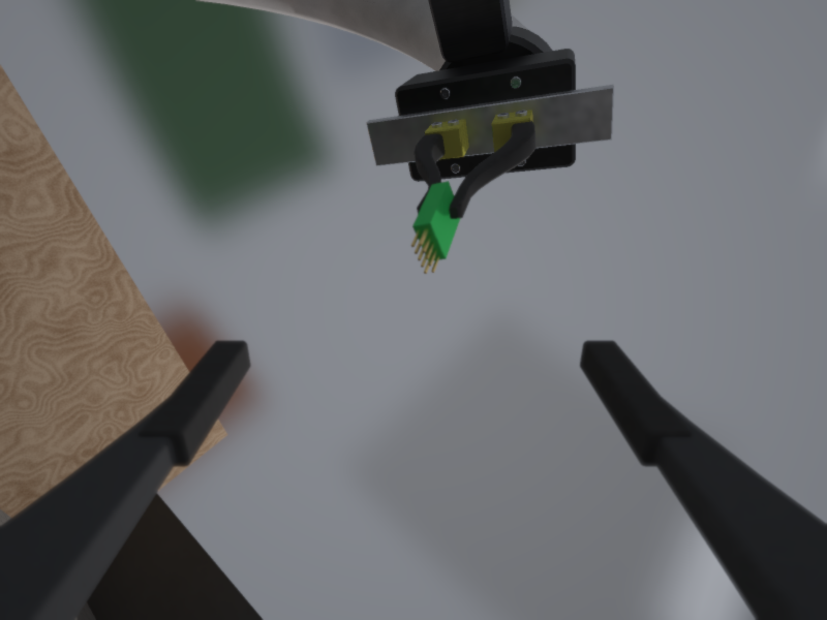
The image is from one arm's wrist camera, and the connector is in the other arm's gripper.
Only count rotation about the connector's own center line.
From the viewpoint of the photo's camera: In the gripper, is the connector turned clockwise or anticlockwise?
Anticlockwise

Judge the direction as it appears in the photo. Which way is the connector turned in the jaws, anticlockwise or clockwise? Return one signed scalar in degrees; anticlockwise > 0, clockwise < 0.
9

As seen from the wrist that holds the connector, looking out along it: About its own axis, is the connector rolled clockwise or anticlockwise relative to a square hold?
Clockwise
